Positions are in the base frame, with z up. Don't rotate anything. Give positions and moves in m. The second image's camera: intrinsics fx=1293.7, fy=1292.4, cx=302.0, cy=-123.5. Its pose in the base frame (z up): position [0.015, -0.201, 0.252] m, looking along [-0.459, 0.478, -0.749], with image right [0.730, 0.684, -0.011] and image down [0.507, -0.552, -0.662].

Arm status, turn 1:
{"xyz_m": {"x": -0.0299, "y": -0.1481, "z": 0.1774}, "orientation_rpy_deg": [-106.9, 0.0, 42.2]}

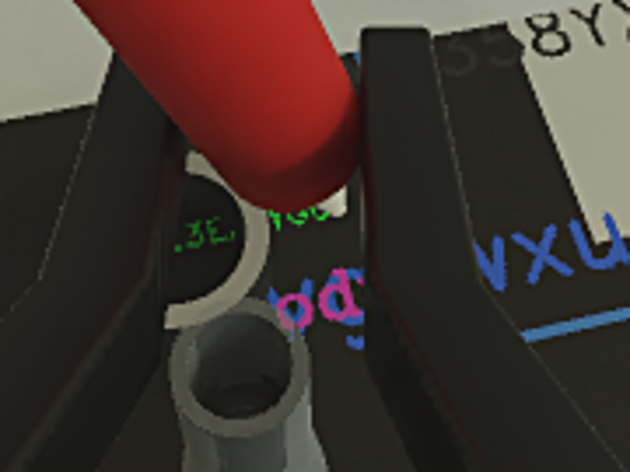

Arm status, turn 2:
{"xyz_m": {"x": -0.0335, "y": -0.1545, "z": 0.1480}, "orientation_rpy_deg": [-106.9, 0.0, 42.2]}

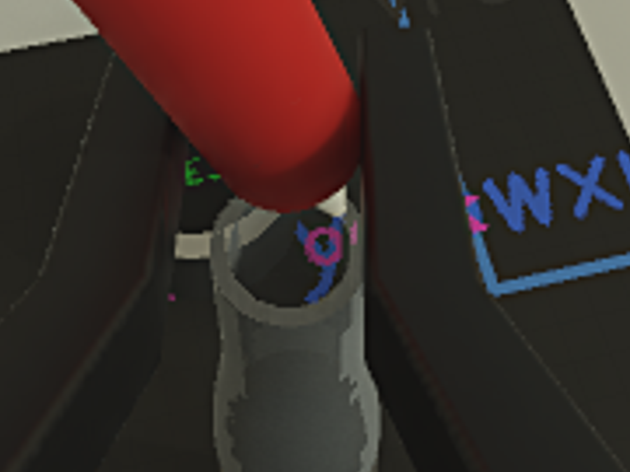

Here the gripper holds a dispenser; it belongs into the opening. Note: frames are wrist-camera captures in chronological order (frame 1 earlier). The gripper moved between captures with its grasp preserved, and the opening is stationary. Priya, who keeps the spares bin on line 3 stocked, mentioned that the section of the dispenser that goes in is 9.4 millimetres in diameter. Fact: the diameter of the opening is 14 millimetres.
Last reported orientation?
[-106.9, 0.0, 42.2]

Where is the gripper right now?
{"x": -0.0335, "y": -0.1545, "z": 0.1480}

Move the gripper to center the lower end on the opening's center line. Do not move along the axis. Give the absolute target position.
{"x": -0.0375, "y": -0.1581, "z": 0.1480}

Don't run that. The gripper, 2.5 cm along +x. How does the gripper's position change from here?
{"x": 0.0250, "y": 0.0000, "z": 0.0000}
